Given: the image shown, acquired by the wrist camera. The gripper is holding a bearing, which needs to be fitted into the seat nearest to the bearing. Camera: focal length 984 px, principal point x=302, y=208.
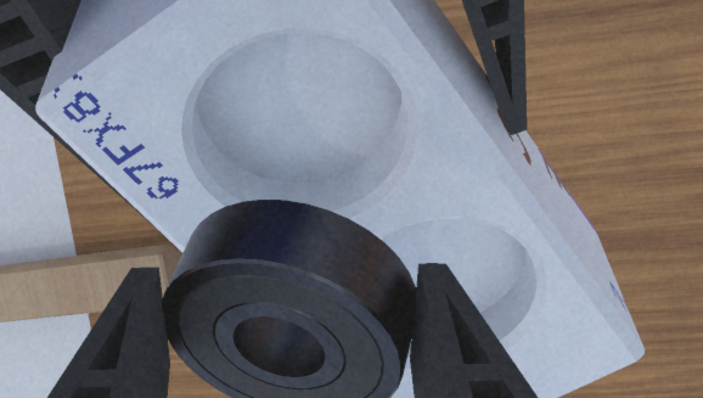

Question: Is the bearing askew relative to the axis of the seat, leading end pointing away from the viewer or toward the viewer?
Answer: Toward
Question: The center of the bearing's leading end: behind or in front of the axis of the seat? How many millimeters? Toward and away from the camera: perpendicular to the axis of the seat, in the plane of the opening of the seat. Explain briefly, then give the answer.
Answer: Leading end at x=299, y=286, seat at x=300, y=135
Gap along the axis ≈ 21.3 mm
Pushed straight in, it lands at x=296, y=174
Its miss has a component of 39.2 px away from the viewer
Scale that way ≈ 6.6 px/mm
Offset = 39.2 / 6.6 = 5.9 mm
So: 5.9 mm behind
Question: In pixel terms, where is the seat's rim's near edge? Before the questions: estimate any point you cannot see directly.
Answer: x=297, y=37
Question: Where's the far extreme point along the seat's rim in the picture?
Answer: x=302, y=220
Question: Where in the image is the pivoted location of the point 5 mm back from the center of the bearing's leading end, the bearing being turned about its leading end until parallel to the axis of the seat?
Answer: x=300, y=317
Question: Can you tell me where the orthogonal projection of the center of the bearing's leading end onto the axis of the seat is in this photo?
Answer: x=303, y=244
